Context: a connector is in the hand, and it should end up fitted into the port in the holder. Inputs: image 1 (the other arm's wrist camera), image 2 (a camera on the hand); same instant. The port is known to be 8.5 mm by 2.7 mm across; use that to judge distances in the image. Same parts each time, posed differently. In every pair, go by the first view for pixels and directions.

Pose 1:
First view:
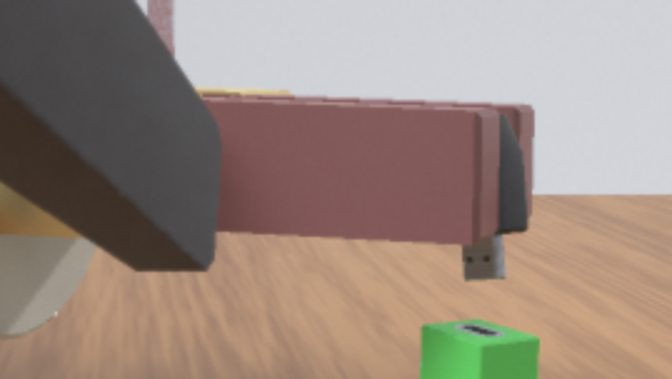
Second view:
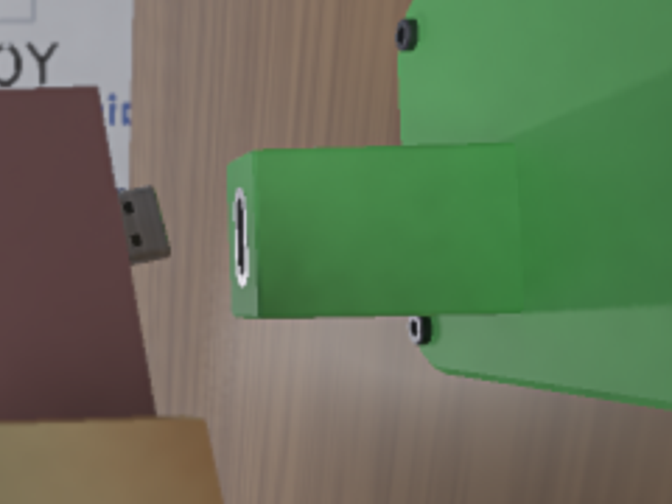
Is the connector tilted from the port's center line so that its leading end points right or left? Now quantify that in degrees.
6 deg right
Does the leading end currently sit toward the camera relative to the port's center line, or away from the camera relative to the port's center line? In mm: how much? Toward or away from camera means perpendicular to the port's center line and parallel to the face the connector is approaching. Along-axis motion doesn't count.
2 mm toward
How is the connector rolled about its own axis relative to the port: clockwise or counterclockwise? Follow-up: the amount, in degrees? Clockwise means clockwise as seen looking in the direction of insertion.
12 deg counterclockwise
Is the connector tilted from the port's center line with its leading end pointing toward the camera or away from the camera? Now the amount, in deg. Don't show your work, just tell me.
9 deg toward
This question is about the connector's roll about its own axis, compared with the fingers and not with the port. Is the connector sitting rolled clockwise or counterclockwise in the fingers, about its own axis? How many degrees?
29 deg clockwise
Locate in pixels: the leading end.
(485, 279)
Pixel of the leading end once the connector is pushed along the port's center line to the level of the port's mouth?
(484, 332)

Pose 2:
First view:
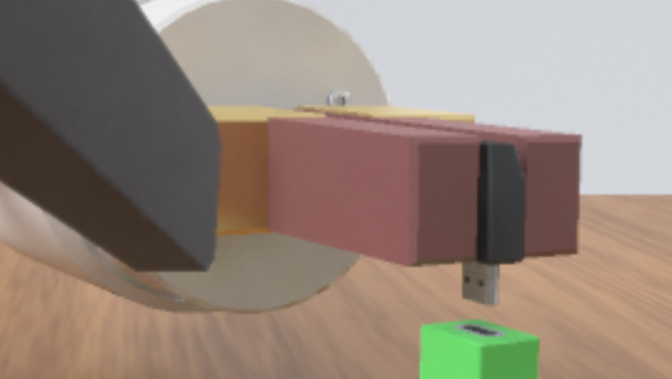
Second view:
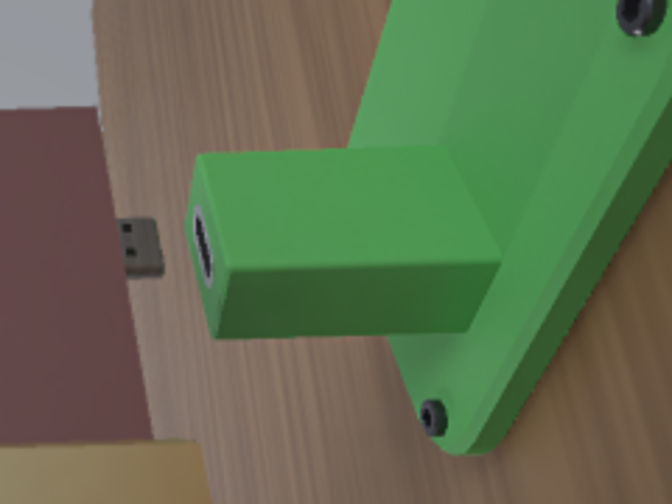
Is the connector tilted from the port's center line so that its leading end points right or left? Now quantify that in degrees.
0 deg
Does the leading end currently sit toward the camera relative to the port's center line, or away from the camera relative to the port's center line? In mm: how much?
0 mm
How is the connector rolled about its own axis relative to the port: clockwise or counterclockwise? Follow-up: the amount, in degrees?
0 deg
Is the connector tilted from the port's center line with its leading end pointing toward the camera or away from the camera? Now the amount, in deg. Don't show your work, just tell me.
0 deg
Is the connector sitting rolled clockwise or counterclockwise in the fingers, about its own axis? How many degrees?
0 deg
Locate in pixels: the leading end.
(480, 301)
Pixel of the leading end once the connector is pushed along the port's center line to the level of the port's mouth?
(479, 330)

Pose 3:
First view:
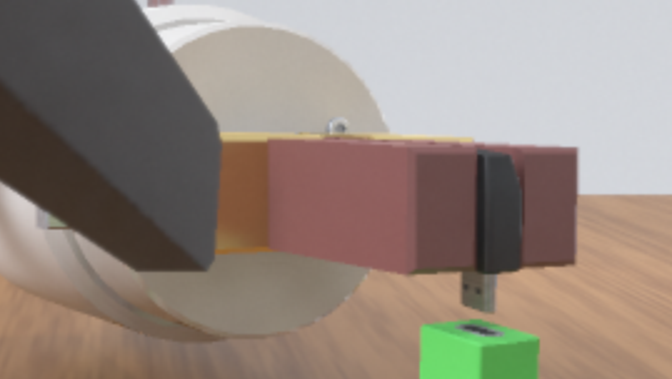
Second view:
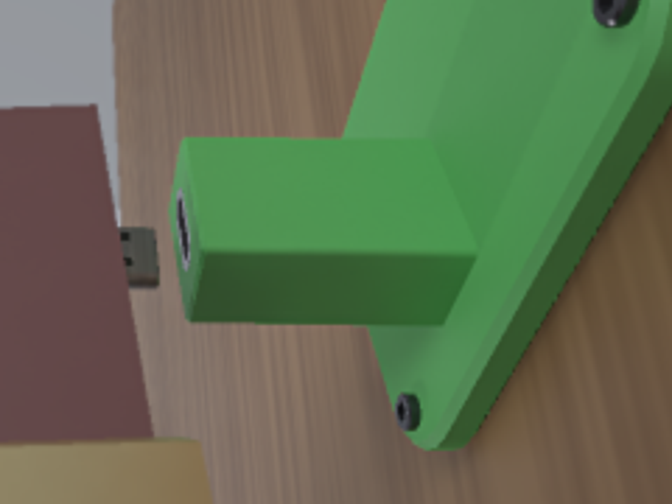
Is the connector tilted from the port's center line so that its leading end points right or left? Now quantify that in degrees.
0 deg
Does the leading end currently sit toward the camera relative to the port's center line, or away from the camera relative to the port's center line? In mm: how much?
3 mm away
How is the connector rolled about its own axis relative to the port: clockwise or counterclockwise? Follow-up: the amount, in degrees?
1 deg clockwise
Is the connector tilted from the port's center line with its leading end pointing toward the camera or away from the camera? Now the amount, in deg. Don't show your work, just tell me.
2 deg away
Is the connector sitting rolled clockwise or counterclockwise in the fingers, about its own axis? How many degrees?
1 deg clockwise
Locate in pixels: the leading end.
(478, 308)
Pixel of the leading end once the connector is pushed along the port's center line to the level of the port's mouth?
(477, 326)

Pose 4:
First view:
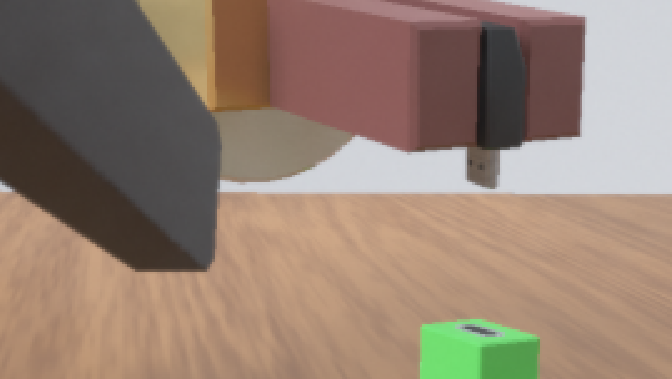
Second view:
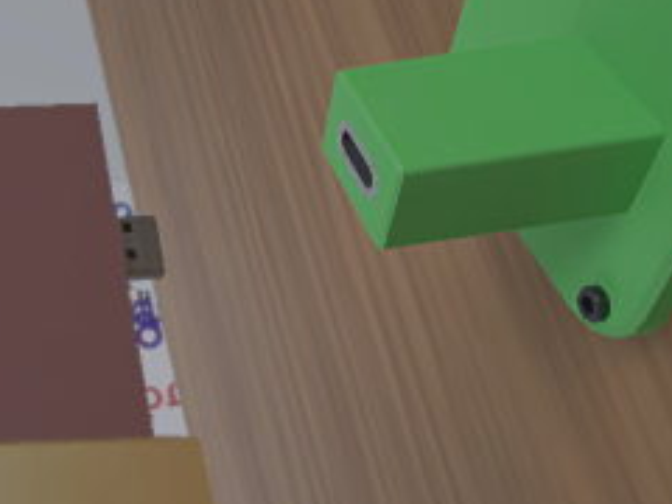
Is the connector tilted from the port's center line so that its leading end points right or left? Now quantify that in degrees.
0 deg
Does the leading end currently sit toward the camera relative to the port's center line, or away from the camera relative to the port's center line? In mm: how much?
6 mm away
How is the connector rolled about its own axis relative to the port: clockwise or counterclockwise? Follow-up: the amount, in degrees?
5 deg clockwise
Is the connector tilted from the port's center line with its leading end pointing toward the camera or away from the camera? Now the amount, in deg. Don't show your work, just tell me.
7 deg away
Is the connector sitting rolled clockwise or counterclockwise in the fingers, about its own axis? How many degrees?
5 deg clockwise
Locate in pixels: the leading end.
(481, 184)
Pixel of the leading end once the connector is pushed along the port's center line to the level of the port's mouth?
(478, 323)
